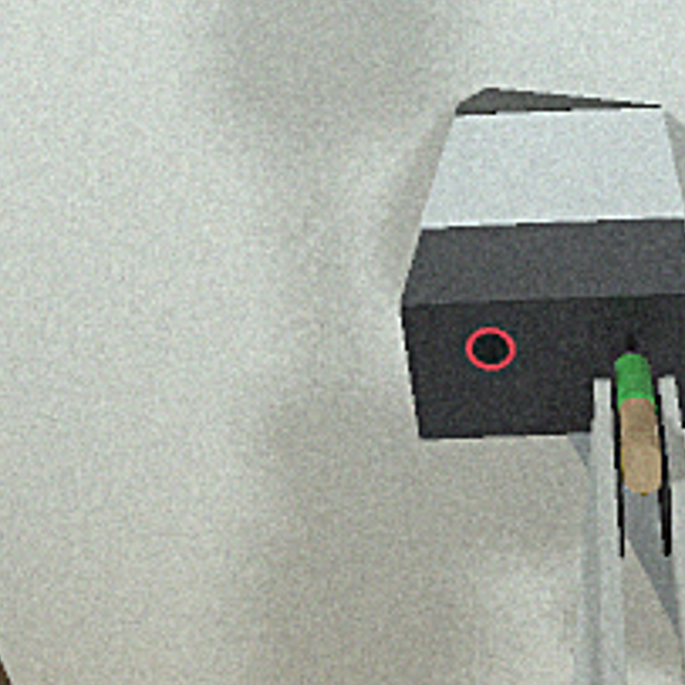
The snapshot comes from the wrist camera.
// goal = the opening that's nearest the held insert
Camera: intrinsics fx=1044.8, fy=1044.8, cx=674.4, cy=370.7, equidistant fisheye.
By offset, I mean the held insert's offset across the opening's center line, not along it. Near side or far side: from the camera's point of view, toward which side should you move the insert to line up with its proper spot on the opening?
Near side
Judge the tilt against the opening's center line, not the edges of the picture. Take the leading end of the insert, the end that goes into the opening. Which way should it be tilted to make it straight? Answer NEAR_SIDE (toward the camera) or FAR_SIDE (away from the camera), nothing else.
NEAR_SIDE
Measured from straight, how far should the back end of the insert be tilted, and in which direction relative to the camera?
9°, away from the camera
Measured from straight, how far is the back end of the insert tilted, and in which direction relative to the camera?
9°, toward the camera
